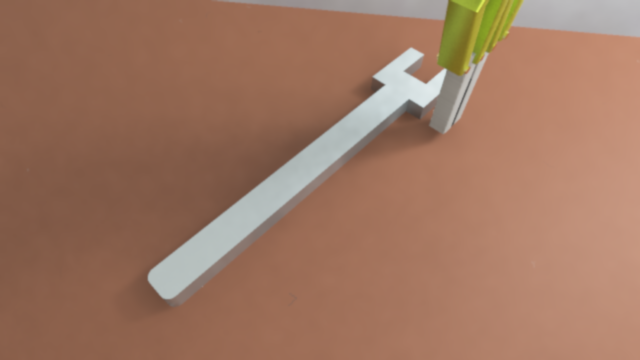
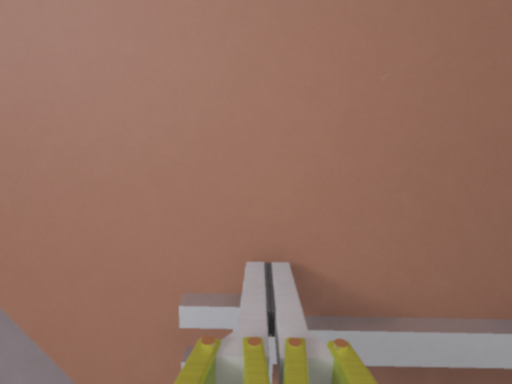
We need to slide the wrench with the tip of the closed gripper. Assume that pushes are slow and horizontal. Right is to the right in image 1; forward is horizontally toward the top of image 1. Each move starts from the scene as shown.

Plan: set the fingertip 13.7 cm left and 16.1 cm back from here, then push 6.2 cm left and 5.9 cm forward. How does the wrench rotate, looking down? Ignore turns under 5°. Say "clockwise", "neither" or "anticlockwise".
clockwise

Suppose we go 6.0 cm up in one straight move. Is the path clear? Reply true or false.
true

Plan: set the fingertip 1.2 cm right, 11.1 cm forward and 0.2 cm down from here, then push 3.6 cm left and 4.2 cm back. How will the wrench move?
It slides along with almost no turn.
